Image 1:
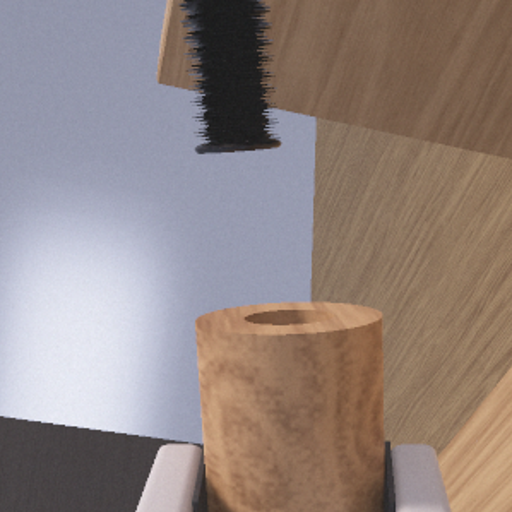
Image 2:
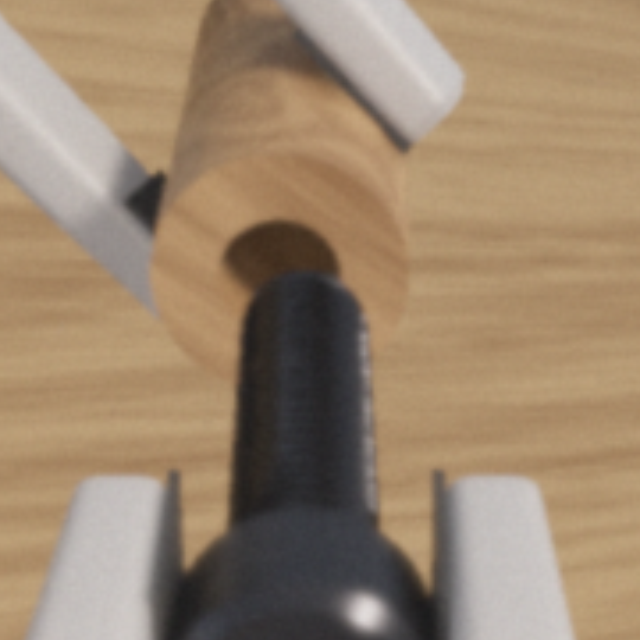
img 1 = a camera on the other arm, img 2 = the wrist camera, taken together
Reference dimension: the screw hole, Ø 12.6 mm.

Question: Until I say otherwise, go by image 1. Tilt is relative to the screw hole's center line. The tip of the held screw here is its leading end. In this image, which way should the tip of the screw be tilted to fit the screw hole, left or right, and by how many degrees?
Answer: Left, 2 degrees
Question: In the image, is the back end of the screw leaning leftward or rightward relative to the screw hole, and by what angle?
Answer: Leftward, 2°
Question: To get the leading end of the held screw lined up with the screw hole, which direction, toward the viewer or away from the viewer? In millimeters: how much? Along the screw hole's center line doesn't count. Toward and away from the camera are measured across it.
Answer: away, 1 mm
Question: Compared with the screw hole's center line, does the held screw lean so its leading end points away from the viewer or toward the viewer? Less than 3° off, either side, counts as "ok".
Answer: ok
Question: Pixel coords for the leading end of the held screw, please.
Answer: (238, 150)
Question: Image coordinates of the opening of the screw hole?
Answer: (289, 317)
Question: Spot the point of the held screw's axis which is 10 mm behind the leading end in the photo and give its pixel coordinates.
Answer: (230, 69)
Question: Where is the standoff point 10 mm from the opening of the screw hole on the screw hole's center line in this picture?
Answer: (286, 244)
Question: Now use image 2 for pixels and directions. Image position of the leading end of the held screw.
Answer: (304, 327)
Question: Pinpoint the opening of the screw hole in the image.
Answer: (279, 277)
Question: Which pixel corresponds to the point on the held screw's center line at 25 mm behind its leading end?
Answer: (303, 447)
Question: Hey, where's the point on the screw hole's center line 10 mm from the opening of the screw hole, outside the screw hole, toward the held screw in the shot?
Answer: (276, 319)
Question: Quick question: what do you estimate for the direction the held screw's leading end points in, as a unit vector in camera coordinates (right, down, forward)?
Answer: [0.00, -0.47, 0.88]
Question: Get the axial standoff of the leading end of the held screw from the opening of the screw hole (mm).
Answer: 22 mm
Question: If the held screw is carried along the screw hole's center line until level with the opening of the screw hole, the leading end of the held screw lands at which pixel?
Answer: (310, 231)
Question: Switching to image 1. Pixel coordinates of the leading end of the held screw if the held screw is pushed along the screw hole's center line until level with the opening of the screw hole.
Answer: (247, 319)
